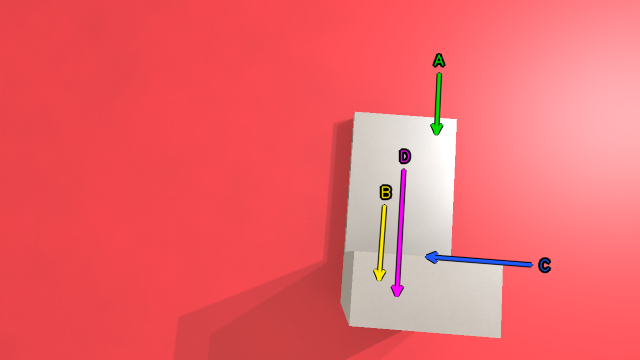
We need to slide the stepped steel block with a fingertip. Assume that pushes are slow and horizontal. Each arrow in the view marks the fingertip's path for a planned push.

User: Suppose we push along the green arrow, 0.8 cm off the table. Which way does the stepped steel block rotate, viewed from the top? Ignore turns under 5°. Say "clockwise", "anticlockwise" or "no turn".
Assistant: no turn
